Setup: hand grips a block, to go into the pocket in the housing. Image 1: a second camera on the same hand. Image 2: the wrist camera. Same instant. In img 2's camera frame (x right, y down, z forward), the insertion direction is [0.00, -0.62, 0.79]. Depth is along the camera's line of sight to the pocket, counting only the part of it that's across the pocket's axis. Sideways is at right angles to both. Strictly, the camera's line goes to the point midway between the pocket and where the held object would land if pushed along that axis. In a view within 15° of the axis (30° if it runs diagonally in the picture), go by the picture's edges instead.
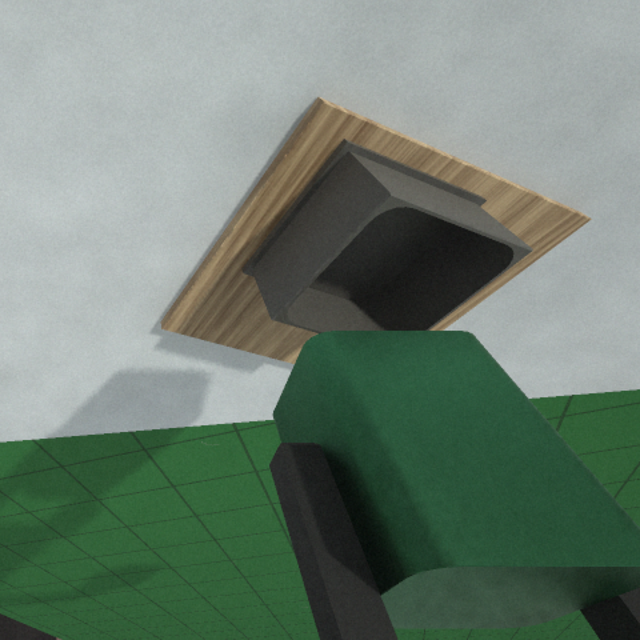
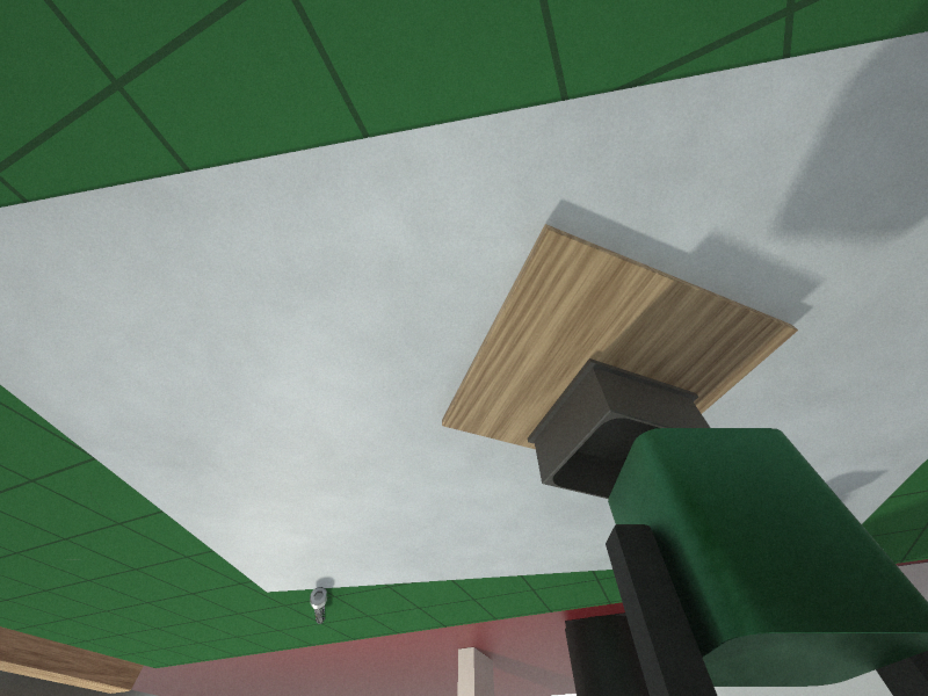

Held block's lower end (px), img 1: [364, 381]
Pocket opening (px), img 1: [393, 288]
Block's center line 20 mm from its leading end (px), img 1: [405, 456]
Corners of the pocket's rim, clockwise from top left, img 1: [391, 199], [526, 252], [396, 353], [277, 319]
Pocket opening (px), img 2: [626, 464]
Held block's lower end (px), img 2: [687, 472]
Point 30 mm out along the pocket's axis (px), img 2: [658, 546]
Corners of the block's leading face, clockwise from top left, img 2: [639, 427], [792, 427], [725, 507], [604, 507]
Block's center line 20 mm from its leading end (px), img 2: [722, 537]
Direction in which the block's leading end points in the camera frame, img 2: [0.00, -0.62, 0.79]
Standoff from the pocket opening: 16.2 mm
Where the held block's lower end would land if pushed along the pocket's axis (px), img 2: [665, 431]
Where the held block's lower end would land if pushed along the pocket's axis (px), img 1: [339, 334]
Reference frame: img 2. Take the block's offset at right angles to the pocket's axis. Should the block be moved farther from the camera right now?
Yes
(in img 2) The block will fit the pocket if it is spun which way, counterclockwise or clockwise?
clockwise
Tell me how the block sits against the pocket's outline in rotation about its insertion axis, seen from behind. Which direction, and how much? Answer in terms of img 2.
Counterclockwise, 21.3 degrees
